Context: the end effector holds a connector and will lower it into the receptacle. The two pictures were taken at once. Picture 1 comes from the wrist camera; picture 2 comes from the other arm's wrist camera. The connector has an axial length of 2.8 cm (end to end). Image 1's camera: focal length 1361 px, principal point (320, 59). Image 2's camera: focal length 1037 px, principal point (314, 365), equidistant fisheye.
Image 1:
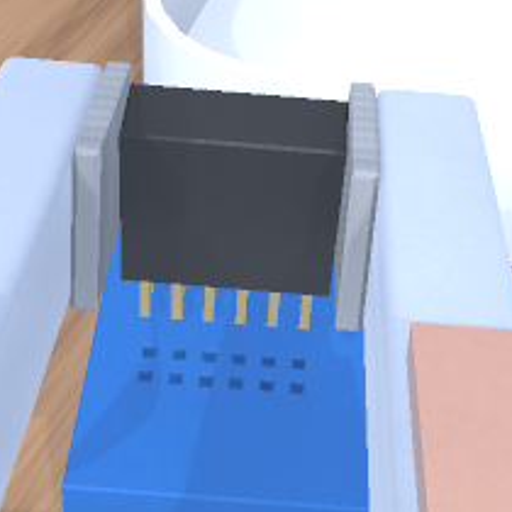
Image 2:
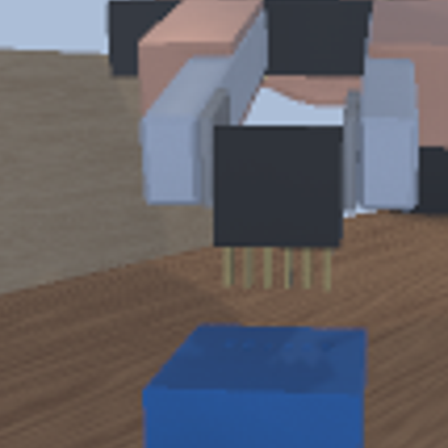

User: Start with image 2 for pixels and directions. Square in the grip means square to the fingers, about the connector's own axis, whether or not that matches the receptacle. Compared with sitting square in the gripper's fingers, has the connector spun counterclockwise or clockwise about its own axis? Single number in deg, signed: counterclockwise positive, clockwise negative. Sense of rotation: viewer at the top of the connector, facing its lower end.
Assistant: 0

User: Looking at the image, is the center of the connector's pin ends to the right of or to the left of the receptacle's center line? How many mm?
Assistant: 0 mm
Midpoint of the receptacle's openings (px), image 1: (222, 369)
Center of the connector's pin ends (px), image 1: (226, 307)
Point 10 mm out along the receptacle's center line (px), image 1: (225, 312)
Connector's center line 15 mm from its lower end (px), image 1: (231, 212)
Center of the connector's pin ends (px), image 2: (278, 286)
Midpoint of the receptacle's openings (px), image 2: (277, 346)
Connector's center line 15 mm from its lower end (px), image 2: (278, 202)
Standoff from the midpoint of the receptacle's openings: 11 mm
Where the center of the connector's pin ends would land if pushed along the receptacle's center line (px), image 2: (277, 346)
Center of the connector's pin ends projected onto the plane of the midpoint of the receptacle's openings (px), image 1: (222, 369)
